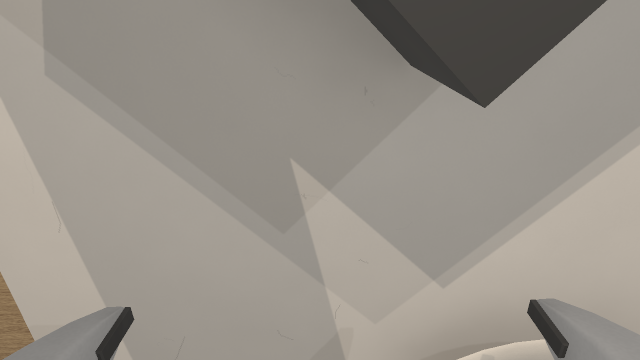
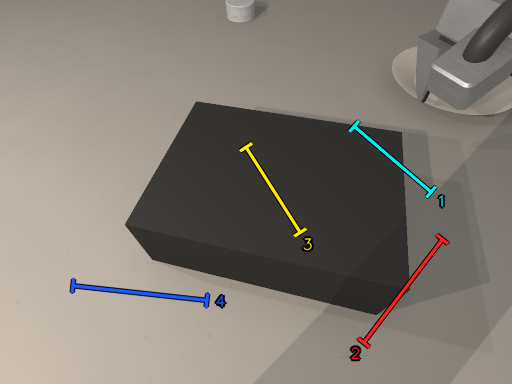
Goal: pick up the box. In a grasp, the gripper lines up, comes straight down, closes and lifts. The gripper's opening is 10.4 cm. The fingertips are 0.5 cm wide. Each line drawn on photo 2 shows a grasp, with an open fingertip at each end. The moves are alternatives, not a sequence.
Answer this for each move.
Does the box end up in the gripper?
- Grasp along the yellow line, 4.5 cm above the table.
No
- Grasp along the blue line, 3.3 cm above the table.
No
